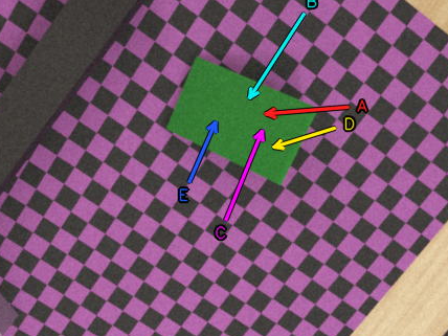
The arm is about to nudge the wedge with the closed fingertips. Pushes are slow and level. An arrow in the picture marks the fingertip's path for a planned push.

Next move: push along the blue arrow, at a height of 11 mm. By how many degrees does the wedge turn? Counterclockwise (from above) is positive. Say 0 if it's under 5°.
-28
